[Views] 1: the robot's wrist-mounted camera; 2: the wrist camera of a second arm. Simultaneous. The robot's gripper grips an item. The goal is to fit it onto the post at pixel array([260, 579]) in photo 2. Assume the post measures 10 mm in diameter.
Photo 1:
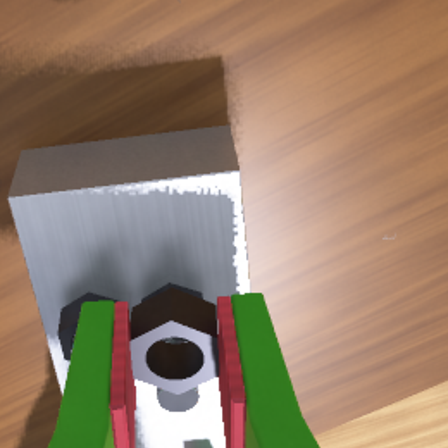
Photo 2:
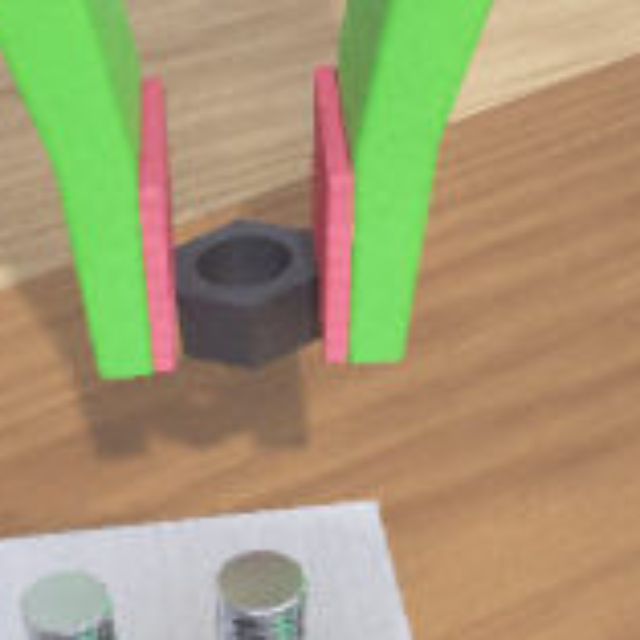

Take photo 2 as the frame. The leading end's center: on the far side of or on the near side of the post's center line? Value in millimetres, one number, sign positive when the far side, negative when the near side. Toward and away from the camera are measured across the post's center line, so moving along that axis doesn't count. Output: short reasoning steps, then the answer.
Photo 2: leading end at (249, 326), post at (260, 579)
Photo 1: leading end at (175, 323), post at (178, 399)
Let g be the gap along the axis, d the offset away from photo 2's camera, and s the offset to the right in photo 2
s ≈ -0.6 mm
In photo 2 it looks 29.5 mm out along the axis: 0.71 g + 0.7 d = 29.5
In photo 1 it looks -13.1 mm out along the axis: 0.79 g - 0.61 d + 0.01 s = -13.1
Solving: g = 9.0 mm, d = 33.1 mm
Answer: +33.1
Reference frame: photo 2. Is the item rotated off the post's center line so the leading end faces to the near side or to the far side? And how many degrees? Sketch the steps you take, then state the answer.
If it were straight, the item would be seen about 55° from end-on
It's seen about 56° from end-on
Its back end leans 56 - 55 = 1° to the far side, so its leading end points to the near side
Answer: 1° to the near side
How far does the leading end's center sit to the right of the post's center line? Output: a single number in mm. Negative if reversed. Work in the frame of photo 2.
-0.6
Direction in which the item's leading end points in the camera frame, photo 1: [0.03, -0.41, 0.91]
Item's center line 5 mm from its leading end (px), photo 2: (246, 288)
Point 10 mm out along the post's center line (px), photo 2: (259, 509)
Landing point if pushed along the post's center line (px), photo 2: (250, 388)
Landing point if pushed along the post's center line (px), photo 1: (173, 289)
